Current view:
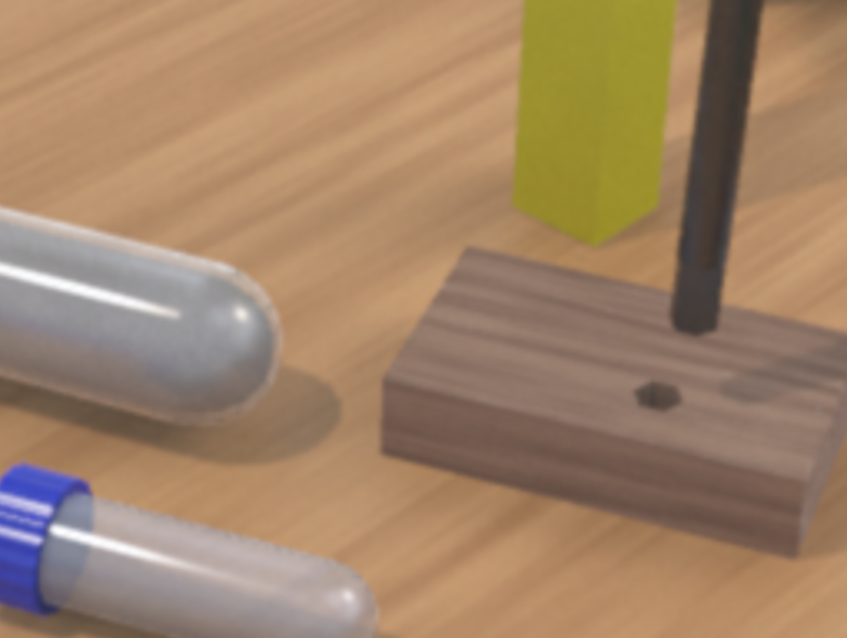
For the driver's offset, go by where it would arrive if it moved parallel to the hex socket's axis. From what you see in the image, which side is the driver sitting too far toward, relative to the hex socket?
The right
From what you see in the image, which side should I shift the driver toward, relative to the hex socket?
The left
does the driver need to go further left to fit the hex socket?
yes
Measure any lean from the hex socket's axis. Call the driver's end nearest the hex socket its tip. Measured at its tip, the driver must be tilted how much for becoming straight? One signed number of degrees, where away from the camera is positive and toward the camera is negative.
+8°
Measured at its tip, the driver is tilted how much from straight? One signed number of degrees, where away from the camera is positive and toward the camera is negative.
-8°
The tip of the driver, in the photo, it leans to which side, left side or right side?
left
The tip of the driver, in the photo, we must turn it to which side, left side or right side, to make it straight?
right
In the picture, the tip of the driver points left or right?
left
